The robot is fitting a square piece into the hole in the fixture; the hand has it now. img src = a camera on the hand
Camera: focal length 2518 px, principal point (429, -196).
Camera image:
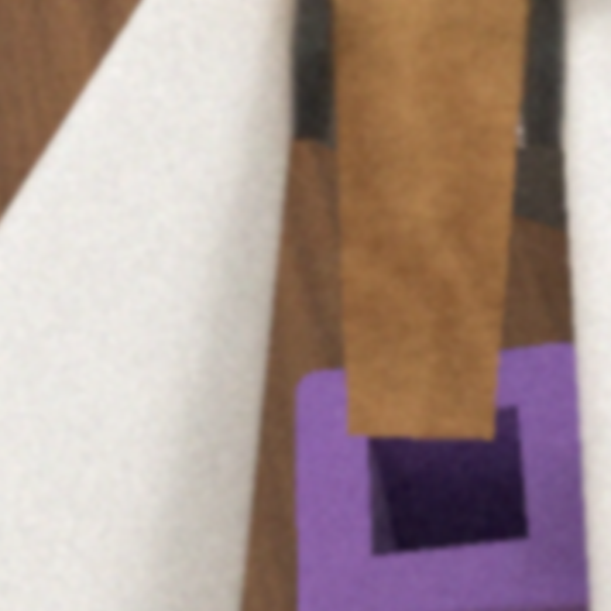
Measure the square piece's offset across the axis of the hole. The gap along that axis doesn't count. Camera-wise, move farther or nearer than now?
Nearer
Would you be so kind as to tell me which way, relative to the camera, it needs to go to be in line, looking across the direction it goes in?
Toward the camera
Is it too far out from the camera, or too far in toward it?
Too far out from the camera, 0.7 mm.
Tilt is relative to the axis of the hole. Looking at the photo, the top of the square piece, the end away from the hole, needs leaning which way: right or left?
left
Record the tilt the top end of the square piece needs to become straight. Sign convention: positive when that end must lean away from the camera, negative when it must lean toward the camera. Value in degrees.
11.6°
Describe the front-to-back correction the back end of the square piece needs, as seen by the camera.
Leaning away from the camera
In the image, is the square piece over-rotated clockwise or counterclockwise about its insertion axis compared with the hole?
clockwise
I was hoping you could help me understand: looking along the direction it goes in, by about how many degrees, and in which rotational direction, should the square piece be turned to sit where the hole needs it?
4.5° counterclockwise
